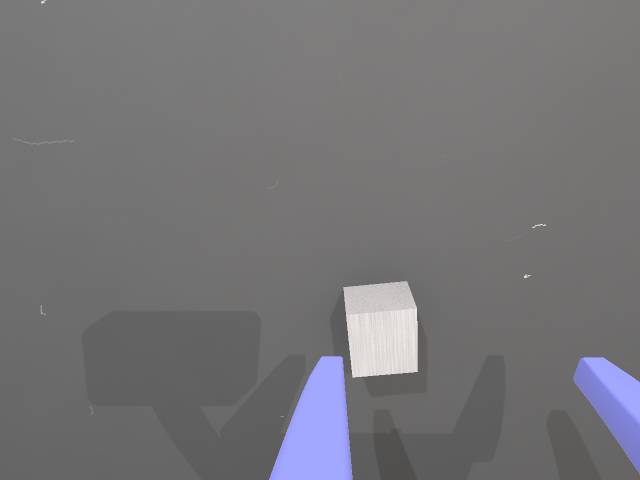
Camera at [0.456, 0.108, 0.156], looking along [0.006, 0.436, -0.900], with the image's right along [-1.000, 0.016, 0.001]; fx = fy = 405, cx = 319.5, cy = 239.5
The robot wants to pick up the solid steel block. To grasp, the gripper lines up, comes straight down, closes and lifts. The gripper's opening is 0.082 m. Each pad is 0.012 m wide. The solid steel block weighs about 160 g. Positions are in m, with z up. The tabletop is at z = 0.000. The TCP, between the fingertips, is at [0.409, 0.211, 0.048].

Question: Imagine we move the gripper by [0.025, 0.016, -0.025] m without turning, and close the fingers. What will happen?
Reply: The fingers miss it, and close on air.
